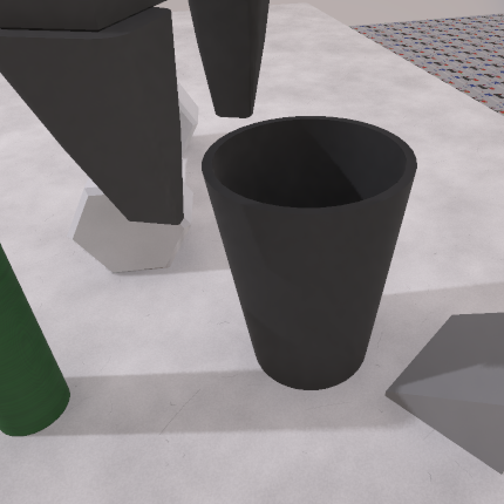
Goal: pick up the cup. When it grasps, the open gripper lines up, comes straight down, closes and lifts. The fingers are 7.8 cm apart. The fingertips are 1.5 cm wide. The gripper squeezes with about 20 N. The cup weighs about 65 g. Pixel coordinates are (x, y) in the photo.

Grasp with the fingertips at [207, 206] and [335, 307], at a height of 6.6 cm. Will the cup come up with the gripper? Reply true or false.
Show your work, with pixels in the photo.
Way in: clear.
The fingers overlap it by 3.0 cm from their tips.
Width at the pads: 6.9 cm
Once gripped, the pads press on it about 20° from head-on.
Weight: about 65 g
Center of mass: [309, 266], 2.3 cm horizontally from the middle of where it's gripped
The pads can hold that.
Answer: true
